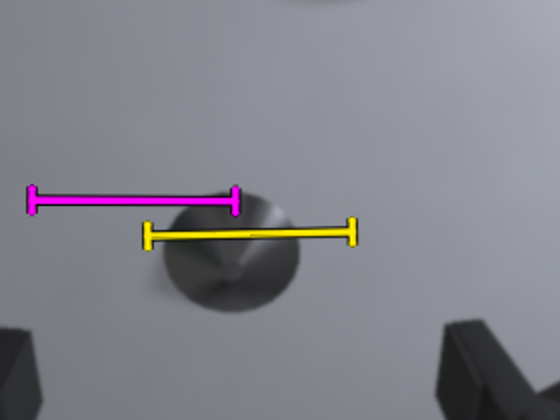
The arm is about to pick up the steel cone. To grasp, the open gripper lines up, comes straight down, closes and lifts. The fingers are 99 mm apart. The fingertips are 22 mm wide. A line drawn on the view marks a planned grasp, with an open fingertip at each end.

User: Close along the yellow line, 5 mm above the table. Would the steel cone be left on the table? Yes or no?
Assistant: Yes
